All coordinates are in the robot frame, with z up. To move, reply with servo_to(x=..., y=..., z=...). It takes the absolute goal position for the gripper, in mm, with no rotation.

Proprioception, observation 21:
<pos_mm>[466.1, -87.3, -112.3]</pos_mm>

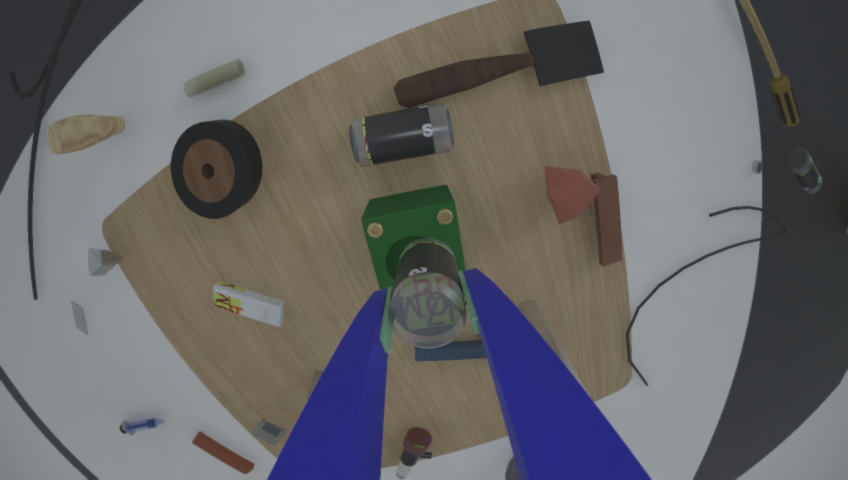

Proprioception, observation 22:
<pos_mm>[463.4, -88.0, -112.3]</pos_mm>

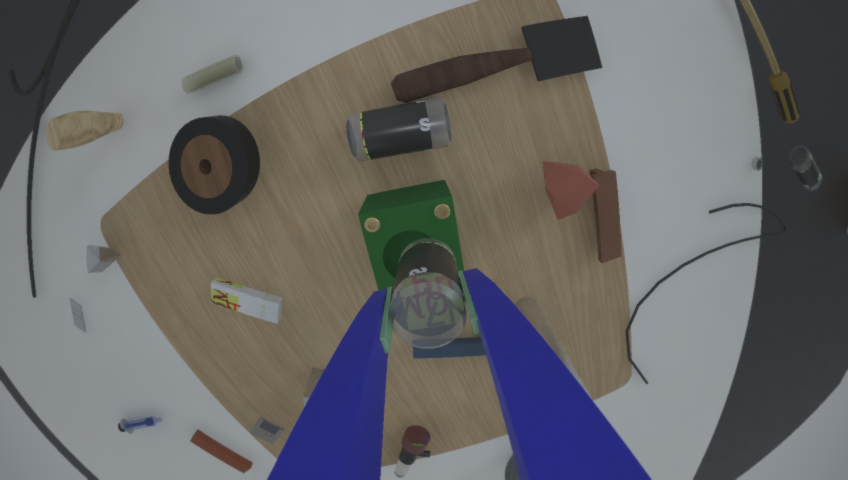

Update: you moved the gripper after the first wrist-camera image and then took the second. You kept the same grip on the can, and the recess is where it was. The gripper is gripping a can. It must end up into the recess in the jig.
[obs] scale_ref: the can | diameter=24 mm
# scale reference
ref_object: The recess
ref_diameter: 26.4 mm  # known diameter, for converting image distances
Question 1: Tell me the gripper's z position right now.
-112.3
